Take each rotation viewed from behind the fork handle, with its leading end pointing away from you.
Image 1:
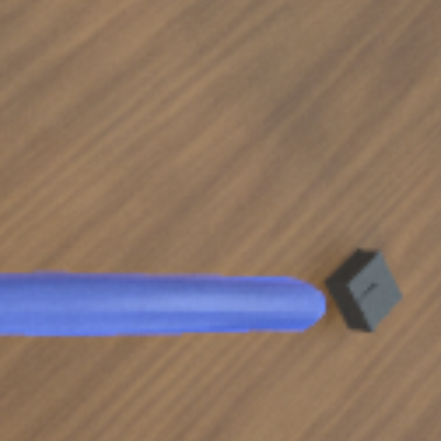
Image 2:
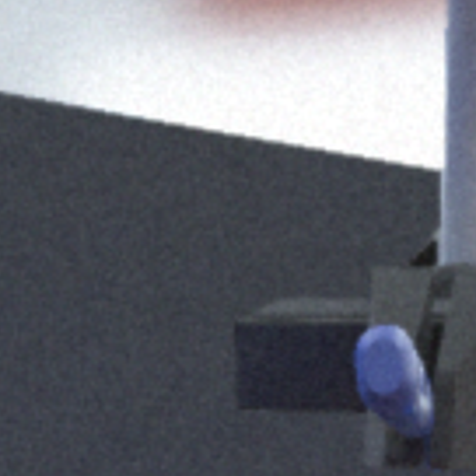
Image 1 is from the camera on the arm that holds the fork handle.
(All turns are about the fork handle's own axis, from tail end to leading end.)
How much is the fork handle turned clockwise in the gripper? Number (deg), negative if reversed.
12

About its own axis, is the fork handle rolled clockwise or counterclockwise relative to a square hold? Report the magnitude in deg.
12° clockwise
